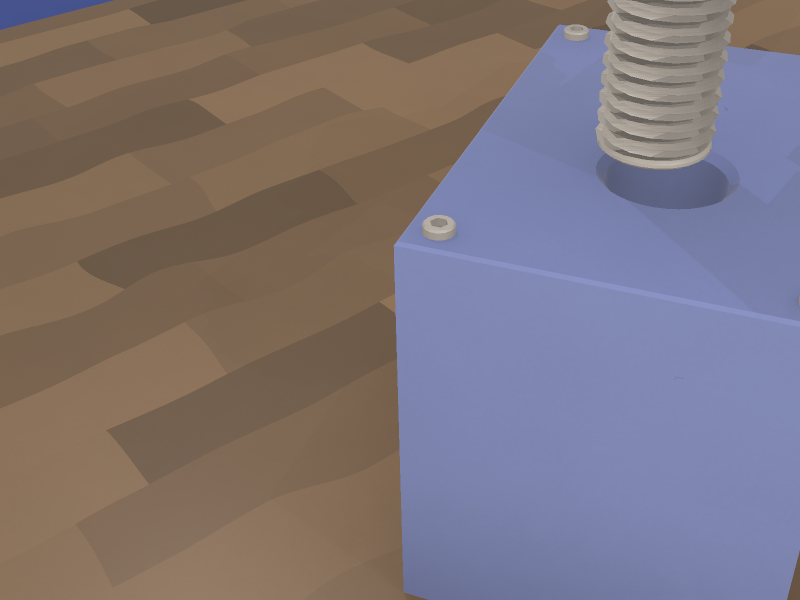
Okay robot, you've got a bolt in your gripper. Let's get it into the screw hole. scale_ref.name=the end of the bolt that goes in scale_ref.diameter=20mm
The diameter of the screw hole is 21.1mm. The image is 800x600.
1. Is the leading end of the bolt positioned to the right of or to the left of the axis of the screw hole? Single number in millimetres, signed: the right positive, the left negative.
-3

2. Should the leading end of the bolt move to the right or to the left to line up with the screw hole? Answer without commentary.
Right

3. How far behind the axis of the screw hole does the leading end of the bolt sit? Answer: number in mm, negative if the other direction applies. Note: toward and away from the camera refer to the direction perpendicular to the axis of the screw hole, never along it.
2

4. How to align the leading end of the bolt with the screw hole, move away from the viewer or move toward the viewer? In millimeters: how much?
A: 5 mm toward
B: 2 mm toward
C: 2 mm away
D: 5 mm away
B

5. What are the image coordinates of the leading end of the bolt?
[653, 144]

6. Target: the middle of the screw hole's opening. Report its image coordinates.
[667, 173]

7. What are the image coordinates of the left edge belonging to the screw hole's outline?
[604, 167]

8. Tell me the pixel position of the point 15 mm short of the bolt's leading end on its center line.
[663, 61]

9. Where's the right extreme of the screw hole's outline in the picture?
[730, 179]

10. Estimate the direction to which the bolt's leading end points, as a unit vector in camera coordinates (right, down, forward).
[0.01, 0.82, 0.58]

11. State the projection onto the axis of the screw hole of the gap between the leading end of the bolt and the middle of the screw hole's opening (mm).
4

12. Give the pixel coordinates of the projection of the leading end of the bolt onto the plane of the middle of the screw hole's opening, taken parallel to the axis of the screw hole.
[650, 165]

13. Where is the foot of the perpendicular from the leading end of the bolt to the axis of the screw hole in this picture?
[669, 151]

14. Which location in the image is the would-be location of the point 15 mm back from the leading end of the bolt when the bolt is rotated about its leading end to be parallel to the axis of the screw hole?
[663, 61]
